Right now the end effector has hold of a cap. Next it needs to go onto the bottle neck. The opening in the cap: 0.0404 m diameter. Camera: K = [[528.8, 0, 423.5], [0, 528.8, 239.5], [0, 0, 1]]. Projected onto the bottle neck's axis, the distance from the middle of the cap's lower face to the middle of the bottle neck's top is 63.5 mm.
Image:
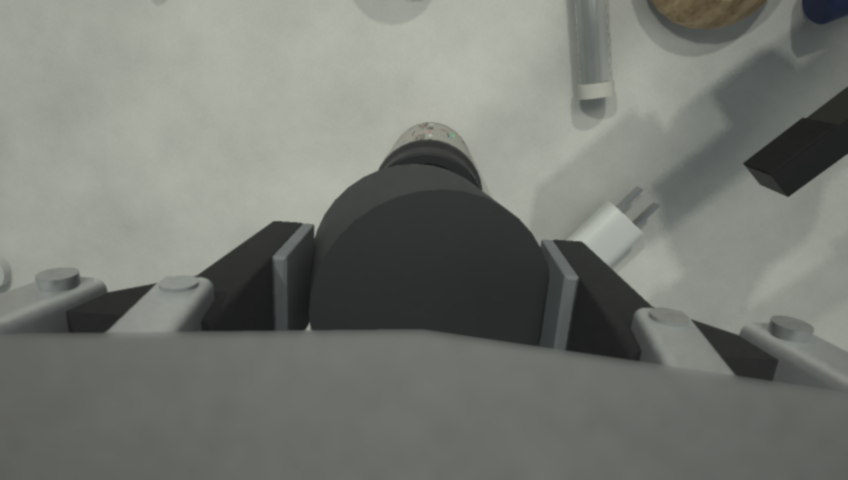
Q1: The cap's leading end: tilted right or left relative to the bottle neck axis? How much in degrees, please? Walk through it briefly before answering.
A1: Leading end at (411, 261)
20 mm back along its center line: (428, 297)
If it were straight, that would be at (406, 296)
The difference has a component of 22.5 px right
At about 5.32 px/mm, that's 22.5 / 5.32 = 4.2 mm
Its rear end leans asin(4.2 / 20) = 12° that way, so its leading end points left
Answer: Left, 12°

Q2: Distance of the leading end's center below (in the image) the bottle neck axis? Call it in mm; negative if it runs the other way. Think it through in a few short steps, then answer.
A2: Leading end at (411, 261), bottle neck at (426, 210)
Gap along the axis ≈ 63.5 mm
Pushed straight on, it lands at (420, 199)
Its miss has a component of 10.6 px up in the image
Scale that way ≈ 2.88 px/mm
Offset = 10.6 / 2.88 = 3.7 mm
Answer: -3.7

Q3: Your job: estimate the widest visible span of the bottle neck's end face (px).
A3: 110 px

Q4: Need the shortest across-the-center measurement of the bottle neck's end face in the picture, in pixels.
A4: 106 px

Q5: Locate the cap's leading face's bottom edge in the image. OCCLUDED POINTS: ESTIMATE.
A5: (411, 348)

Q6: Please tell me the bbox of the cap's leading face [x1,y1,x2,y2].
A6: [311, 164, 504, 348]

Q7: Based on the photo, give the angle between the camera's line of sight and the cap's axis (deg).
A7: 22°

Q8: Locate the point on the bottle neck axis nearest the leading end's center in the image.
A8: (419, 276)
